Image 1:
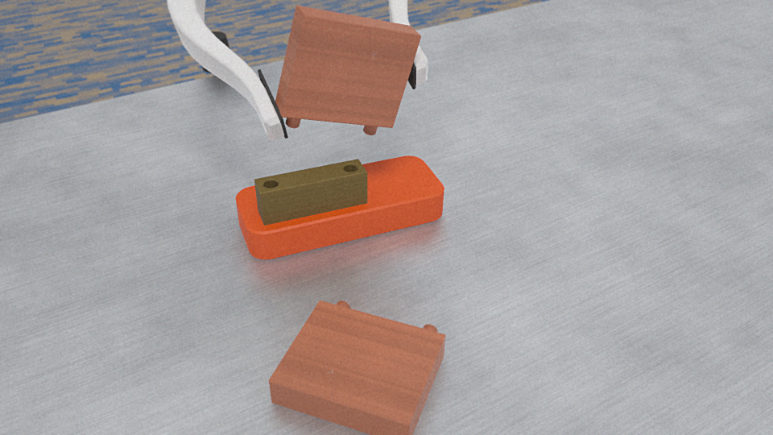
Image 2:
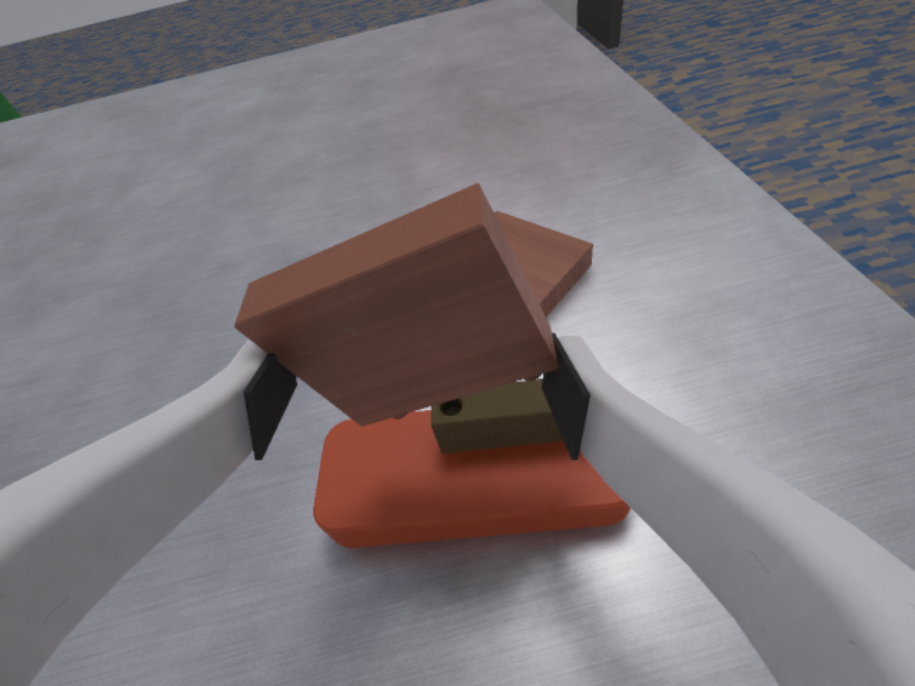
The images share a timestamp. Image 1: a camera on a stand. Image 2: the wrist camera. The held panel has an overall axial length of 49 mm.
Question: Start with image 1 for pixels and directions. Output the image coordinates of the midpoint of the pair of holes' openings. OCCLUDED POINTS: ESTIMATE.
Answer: (311, 175)
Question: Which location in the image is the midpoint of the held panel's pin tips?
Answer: (331, 129)
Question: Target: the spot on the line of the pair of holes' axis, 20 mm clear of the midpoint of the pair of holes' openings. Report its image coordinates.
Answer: (308, 135)
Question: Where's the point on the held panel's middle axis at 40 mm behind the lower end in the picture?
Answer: (354, 42)
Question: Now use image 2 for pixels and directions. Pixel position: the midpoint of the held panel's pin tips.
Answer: (464, 391)
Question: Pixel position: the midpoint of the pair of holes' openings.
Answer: (513, 398)
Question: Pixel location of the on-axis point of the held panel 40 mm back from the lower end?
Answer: (377, 289)
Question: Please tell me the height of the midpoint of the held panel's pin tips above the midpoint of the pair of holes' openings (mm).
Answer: 16.5 mm
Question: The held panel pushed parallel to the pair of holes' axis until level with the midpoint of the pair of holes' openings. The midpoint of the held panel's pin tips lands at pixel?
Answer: (472, 425)
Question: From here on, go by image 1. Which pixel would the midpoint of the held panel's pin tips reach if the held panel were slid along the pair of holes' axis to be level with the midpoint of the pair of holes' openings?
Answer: (332, 161)
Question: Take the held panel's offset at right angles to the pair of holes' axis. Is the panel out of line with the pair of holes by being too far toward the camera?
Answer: No
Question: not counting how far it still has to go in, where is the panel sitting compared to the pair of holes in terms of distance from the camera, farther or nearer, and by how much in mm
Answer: farther, 10.3 mm
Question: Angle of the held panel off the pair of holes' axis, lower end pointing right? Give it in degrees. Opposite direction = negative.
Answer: -16
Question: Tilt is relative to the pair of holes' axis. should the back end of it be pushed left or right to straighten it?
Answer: left
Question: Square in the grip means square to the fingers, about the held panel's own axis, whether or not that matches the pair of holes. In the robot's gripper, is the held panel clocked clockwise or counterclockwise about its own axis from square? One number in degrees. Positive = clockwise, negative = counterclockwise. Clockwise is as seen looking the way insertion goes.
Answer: 0
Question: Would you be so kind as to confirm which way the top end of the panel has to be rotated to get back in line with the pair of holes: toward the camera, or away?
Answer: Toward
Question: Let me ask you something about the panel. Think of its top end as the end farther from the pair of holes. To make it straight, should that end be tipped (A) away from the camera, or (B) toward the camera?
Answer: B
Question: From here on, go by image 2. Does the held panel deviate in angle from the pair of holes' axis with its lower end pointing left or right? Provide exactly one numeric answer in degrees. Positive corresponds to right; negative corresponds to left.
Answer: 17
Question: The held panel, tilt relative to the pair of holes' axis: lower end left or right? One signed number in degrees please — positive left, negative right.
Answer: -17
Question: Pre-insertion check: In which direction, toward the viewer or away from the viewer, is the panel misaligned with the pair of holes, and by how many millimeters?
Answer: Toward the viewer, 6.3 mm
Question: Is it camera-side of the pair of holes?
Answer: Yes.
